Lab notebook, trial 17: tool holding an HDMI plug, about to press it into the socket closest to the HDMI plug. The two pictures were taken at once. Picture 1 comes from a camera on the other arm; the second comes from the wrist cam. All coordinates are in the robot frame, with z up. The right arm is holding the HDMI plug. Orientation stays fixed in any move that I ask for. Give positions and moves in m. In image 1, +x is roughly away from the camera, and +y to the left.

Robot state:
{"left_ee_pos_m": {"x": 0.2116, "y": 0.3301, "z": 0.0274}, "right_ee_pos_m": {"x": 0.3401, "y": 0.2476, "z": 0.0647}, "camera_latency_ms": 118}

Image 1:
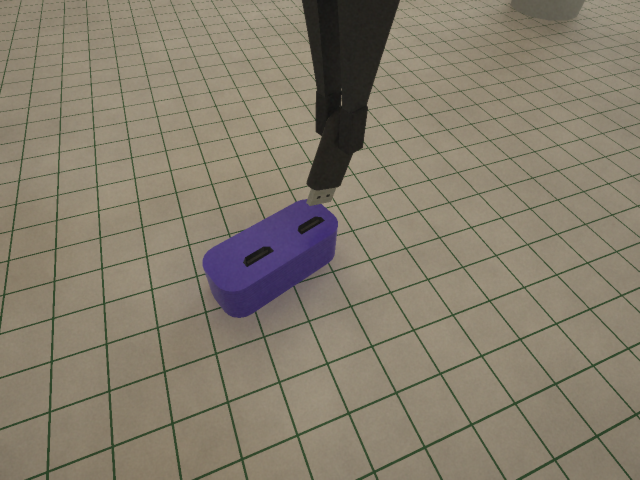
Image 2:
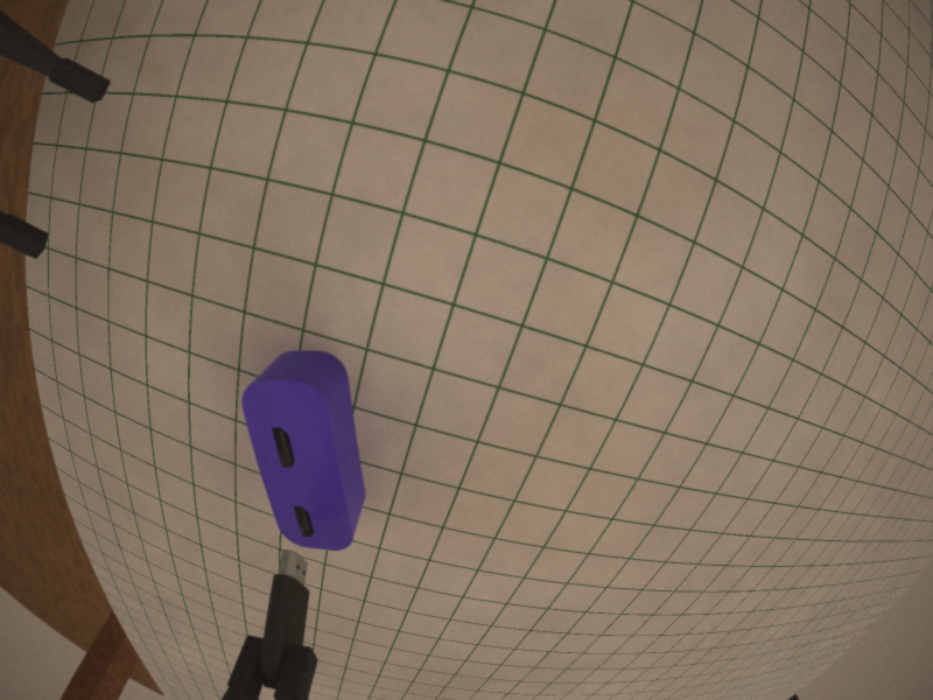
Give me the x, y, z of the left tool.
{"x": 0.2116, "y": 0.3301, "z": 0.0274}
